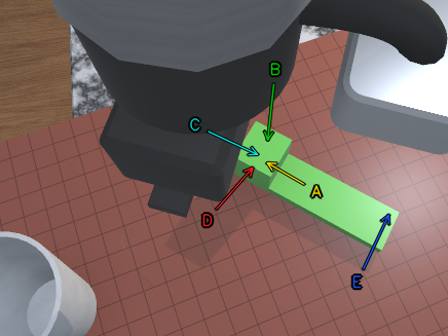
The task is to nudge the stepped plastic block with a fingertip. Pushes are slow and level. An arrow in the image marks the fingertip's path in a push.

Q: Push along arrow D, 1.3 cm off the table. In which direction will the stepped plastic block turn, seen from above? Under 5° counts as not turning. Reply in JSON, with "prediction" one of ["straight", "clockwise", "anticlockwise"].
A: {"prediction": "clockwise"}
